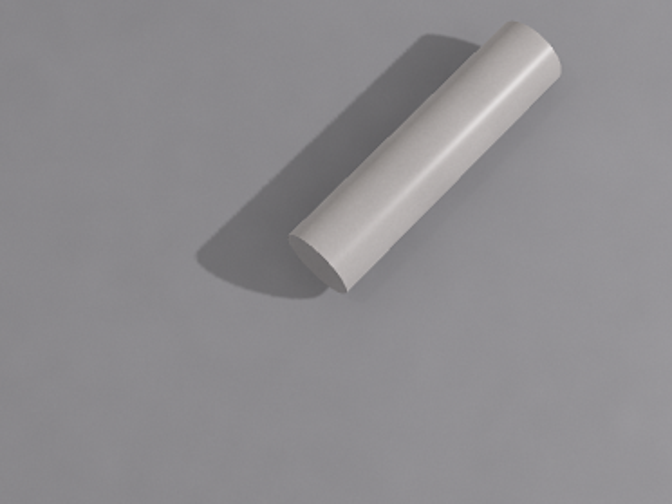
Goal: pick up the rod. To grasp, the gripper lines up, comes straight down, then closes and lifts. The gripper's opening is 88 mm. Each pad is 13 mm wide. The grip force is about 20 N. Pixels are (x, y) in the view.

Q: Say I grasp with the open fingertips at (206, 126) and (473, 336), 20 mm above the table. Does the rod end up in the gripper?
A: No.
